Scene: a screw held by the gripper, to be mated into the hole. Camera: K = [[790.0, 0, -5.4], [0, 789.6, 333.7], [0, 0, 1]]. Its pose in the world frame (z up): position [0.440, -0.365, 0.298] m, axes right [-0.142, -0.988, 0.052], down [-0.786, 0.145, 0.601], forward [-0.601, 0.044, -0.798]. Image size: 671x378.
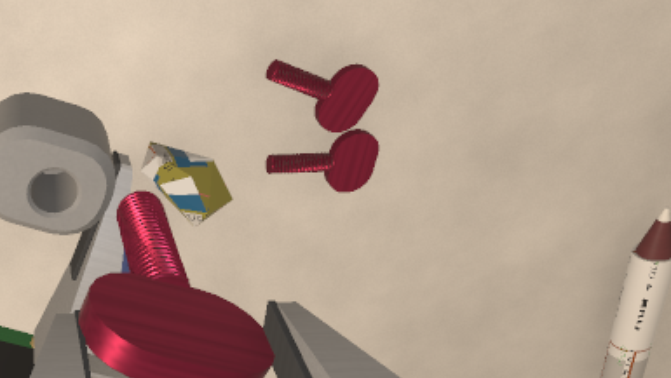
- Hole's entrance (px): [54, 193]
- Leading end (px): [139, 210]
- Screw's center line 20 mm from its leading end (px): [158, 275]
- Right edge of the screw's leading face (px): [162, 206]
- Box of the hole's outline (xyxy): [30, 171, 77, 214]
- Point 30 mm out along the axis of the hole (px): [58, 279]
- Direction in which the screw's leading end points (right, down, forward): [0.01, -0.61, 0.79]
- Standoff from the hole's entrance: 10.1 mm
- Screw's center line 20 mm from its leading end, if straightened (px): [154, 271]
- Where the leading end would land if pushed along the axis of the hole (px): [133, 185]
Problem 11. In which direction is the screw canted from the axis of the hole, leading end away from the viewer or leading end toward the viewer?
Toward
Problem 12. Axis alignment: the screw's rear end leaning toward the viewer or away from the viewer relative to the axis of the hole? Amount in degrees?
2 deg away
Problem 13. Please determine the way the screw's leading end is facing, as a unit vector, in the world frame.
[0.00, -0.06, -1.00]
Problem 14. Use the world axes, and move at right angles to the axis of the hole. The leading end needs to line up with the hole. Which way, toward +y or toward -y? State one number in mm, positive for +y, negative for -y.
14.1
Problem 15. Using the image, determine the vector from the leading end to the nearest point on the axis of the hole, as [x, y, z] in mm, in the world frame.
[0.2, 14.1, -1.2]
